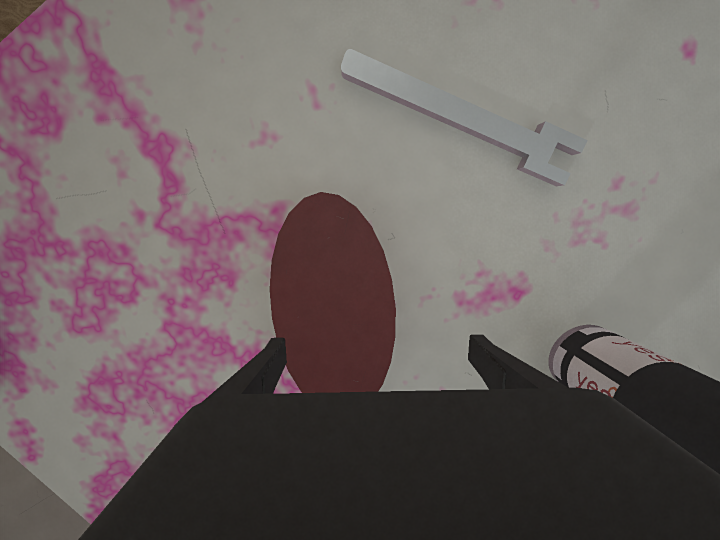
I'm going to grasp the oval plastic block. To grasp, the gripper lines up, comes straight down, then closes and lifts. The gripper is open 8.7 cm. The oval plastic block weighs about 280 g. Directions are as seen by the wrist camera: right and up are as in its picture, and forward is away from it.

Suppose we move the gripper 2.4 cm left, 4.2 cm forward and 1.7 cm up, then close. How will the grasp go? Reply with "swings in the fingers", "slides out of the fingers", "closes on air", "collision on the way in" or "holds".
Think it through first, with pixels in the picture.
Open fingertips: (266, 303) and (405, 301)
Their height above the table: 2.4 cm
Way in: clear.
The fingers overlap it by 1.9 cm from their tips.
Width at the pads: 6.9 cm
Once gripped, the pads press on it head-on.
Weight: about 280 g
Center of mass: (336, 301), 0.1 cm horizontally from the middle of where it's gripped
The pads can hold that.
Answer: holds

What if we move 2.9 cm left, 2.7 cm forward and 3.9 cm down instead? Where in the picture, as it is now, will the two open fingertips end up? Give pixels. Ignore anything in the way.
(248, 404) and (399, 401)

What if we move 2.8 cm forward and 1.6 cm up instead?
(299, 307) and (449, 305)

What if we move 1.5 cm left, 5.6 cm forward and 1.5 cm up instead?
(286, 304) and (413, 302)

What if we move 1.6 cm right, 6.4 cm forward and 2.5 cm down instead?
(333, 359) and (456, 357)

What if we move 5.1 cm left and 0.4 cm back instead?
(172, 353) and (361, 349)

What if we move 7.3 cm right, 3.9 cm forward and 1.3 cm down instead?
(421, 353) and (560, 350)
